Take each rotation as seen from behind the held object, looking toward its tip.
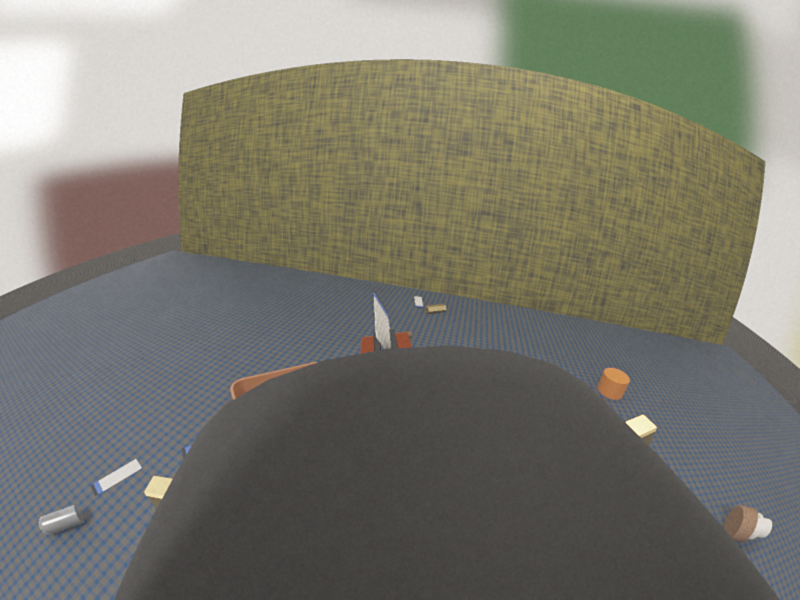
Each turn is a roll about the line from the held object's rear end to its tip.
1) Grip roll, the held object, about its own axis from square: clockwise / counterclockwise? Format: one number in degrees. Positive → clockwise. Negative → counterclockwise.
-24
